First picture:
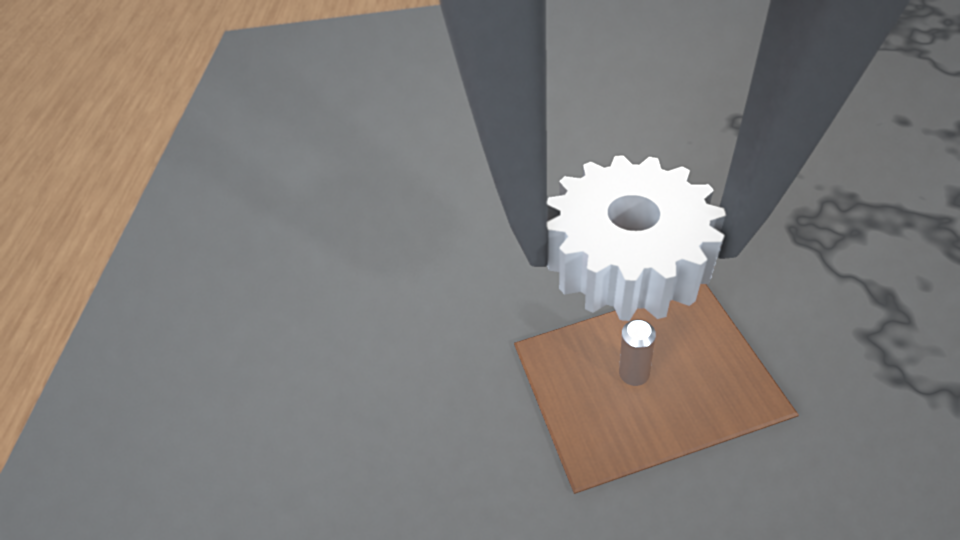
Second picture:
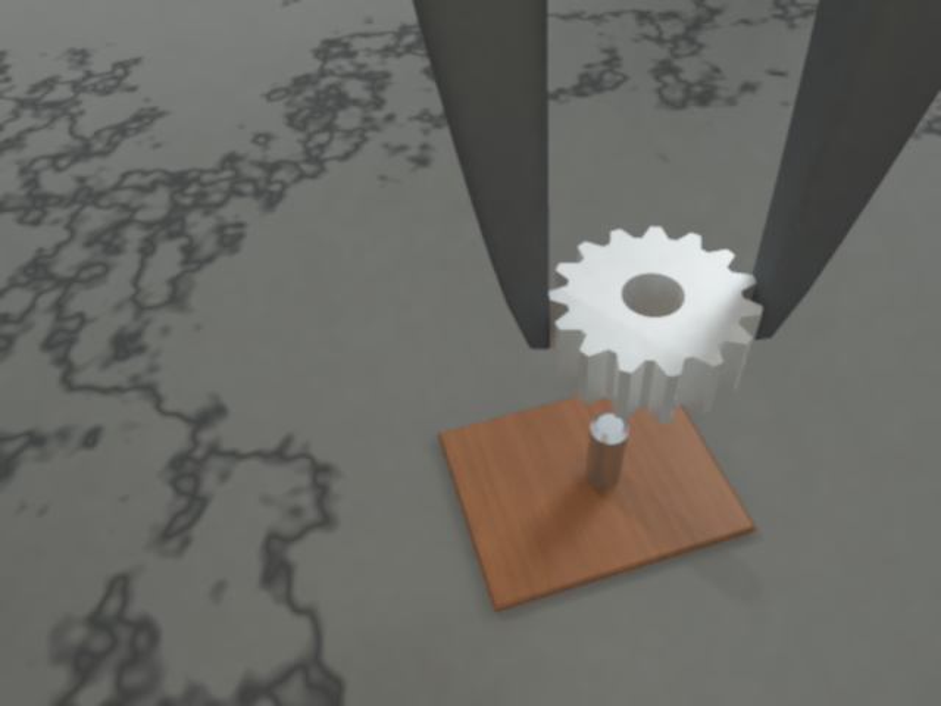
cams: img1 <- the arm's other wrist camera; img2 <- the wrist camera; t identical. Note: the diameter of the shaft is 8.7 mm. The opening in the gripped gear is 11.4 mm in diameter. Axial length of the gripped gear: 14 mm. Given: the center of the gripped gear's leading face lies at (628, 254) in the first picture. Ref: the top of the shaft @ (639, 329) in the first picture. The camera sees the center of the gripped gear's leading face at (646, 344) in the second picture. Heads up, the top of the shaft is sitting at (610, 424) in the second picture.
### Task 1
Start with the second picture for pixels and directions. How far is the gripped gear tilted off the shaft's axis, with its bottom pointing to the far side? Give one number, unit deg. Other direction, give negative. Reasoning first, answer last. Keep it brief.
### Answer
If it were straight, the gripped gear would be seen about 42° from end-on
It's seen about 41° from end-on
Its top leans 42 - 41 = 1° to the near side, so its bottom points to the far side
=> 1
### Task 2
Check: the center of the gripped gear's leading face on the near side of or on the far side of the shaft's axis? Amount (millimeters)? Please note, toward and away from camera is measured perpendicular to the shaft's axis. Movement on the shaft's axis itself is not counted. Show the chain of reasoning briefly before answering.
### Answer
The second picture: bottom at (646, 344), shaft at (610, 424)
The first picture: bottom at (628, 254), shaft at (639, 329)
Let g be the gap along the axis, d the offset away from the second picture's camera, and s the offset to the right in the second picture
s ≈ 4.3 mm
In the second picture it looks 16.6 mm out along the axis: 0.58 g + 0.81 d - 0.02 s = 16.6
In the first picture it looks 16.9 mm out along the axis: 0.57 g - 0.82 d + 0.02 s = 16.9
Solving: g = 29.1 mm, d = -0.3 mm
=> 0.3 mm to the near side
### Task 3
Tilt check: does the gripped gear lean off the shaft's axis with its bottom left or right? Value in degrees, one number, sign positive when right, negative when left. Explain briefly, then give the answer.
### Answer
Bottom at (646, 344)
10 mm back along its center line: (651, 308)
If it were straight, that would be at (653, 308)
The difference has a component of 2.0 px left
At about 5.55 px/mm, that's 2.0 / 5.55 = 0.4 mm
Its top leans asin(0.4 / 10) = 2° that way, so its bottom points right
=> 2
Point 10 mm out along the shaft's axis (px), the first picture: (641, 307)
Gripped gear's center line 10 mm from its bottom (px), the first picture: (632, 224)
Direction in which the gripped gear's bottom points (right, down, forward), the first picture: [0.09, 0.65, 0.76]
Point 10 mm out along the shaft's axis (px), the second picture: (614, 397)
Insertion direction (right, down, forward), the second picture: [0.05, 0.65, 0.76]
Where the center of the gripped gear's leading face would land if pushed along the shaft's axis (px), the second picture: (629, 428)
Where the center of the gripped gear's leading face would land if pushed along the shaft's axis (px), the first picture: (622, 326)
